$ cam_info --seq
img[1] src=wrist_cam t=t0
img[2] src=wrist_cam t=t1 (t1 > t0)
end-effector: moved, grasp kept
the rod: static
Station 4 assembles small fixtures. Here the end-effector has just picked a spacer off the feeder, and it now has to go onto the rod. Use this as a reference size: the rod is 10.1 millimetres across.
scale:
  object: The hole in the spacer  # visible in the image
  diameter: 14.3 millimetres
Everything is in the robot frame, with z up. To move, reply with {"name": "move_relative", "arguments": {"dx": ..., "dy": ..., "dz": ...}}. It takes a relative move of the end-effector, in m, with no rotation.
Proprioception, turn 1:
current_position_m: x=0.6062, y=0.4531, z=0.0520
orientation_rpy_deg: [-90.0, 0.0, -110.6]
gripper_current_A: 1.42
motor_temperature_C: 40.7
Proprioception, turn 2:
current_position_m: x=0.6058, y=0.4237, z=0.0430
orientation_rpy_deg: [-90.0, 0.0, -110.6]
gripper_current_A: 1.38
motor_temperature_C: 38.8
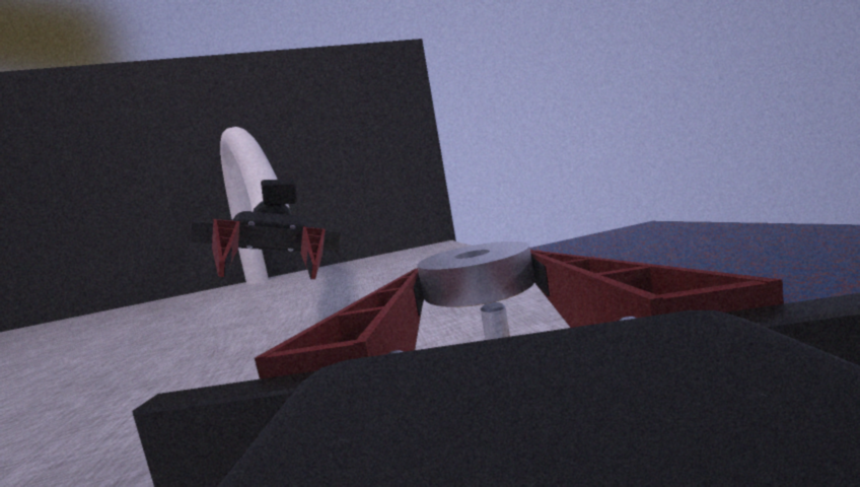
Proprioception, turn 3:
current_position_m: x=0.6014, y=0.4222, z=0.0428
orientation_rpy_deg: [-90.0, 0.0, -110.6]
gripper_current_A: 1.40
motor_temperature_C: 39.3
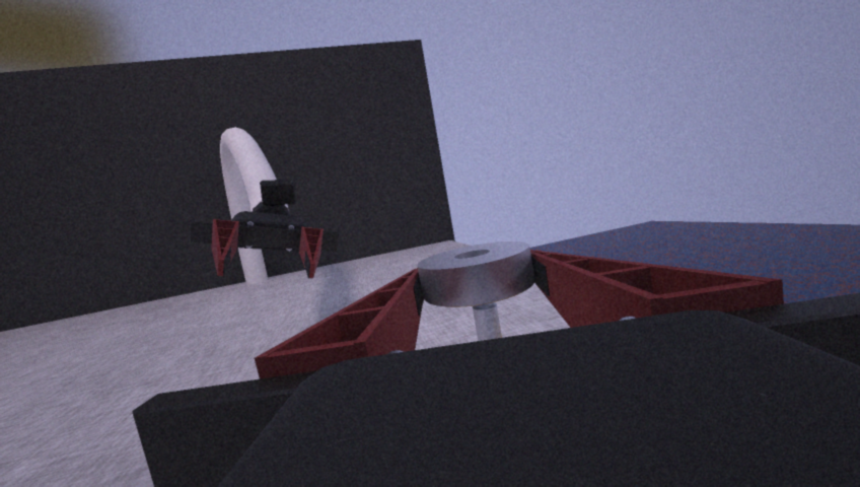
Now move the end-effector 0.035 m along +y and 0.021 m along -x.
{"name": "move_relative", "arguments": {"dx": -0.0210, "dy": 0.0350, "dz": 0.0000}}
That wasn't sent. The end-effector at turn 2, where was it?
x=0.6058, y=0.4237, z=0.0430
